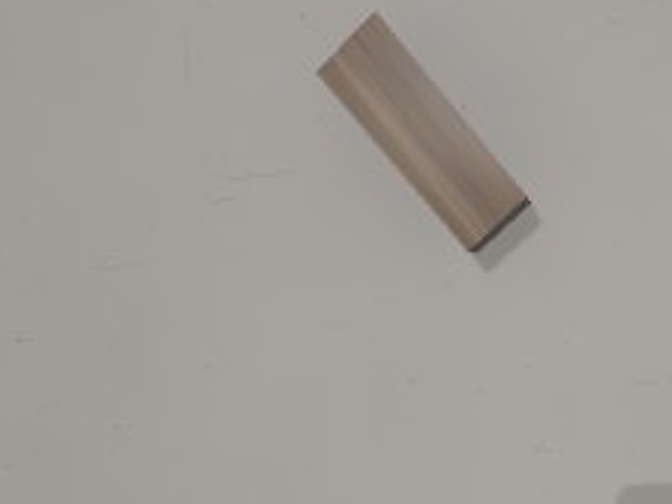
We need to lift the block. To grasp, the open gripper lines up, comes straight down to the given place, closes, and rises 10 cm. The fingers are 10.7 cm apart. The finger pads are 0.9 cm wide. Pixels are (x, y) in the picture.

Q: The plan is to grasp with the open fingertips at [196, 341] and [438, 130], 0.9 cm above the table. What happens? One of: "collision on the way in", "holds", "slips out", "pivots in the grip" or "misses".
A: collision on the way in
